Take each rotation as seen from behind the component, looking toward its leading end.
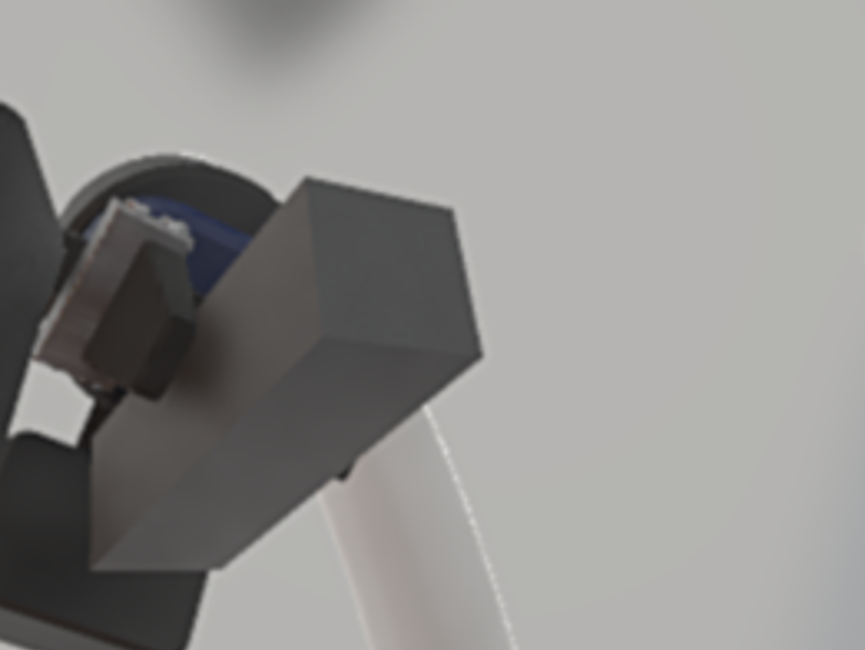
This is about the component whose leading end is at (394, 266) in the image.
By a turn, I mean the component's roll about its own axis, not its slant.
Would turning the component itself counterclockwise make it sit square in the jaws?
yes
